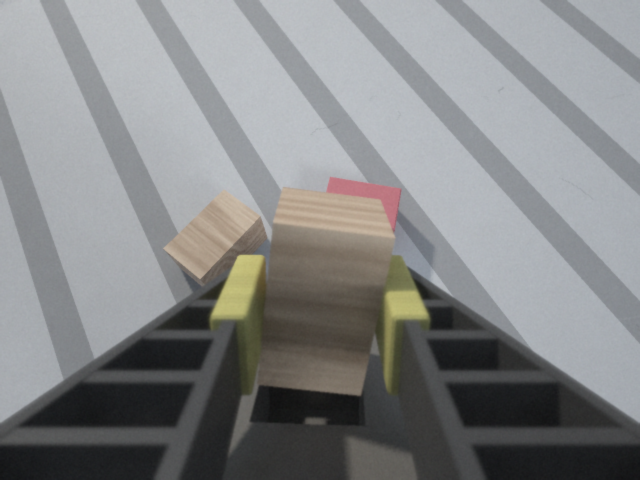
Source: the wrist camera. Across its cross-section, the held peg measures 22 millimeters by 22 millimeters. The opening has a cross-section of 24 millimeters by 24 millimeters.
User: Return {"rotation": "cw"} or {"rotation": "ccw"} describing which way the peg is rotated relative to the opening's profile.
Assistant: {"rotation": "ccw"}

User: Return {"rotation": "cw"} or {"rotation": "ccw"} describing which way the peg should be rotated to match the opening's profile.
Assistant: {"rotation": "cw"}

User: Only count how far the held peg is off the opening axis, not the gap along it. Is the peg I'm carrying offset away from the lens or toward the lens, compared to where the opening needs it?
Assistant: It's offset away from the lens.

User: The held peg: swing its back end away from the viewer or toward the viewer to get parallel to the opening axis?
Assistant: Away

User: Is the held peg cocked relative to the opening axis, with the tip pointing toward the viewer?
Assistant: No

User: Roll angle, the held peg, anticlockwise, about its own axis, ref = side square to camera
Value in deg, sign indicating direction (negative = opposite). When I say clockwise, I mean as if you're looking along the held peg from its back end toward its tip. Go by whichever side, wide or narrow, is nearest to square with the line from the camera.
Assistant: 4.3
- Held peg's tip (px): [310, 356]
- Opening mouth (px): [310, 385]
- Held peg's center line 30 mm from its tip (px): [328, 239]
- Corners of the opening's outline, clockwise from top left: [267, 353], [360, 355], [365, 426], [249, 422]
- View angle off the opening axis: 51.2°
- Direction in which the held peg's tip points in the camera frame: [-0.13, 0.91, 0.39]
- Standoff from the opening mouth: 5.9 mm
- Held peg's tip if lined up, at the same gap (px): [310, 364]
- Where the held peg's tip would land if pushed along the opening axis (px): [310, 377]
